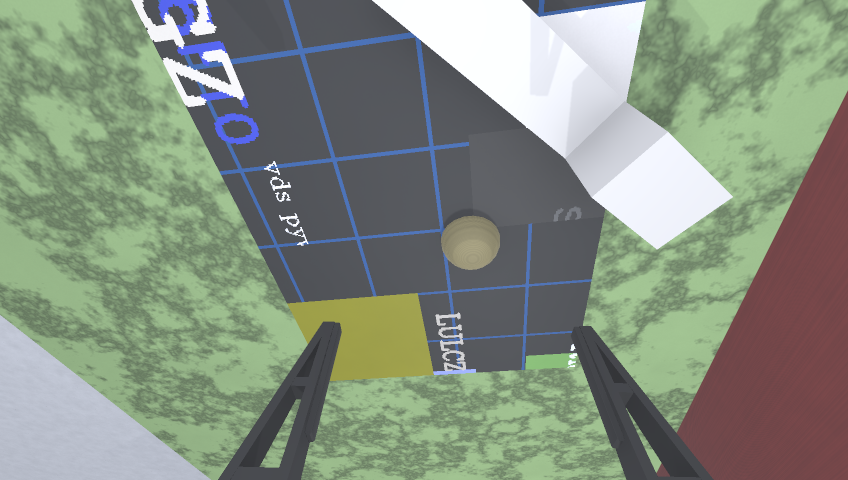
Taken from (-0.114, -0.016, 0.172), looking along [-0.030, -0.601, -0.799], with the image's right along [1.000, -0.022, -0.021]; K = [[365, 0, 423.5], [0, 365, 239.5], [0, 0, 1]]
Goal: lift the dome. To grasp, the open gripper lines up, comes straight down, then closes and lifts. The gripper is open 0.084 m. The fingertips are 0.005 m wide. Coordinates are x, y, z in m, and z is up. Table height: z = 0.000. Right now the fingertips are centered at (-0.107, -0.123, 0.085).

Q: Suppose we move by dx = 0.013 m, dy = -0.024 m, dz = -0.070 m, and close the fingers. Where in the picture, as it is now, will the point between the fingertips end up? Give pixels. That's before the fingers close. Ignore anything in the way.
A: (471, 257)

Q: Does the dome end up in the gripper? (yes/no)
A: no

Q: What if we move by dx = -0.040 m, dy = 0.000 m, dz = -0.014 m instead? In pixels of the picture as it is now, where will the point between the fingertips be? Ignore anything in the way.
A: (352, 300)

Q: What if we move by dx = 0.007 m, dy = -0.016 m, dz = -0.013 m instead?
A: (469, 328)

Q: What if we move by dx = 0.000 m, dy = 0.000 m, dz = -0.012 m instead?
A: (454, 304)

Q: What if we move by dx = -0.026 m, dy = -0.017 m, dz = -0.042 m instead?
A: (396, 282)

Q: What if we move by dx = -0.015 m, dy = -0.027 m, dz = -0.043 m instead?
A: (420, 296)

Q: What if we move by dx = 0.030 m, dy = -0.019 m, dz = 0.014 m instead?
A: (539, 393)
